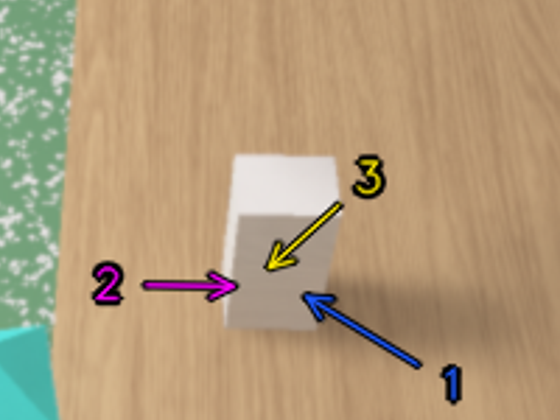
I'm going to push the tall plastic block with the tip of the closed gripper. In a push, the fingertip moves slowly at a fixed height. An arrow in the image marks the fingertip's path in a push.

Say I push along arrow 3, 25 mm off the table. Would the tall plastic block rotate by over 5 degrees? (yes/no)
yes
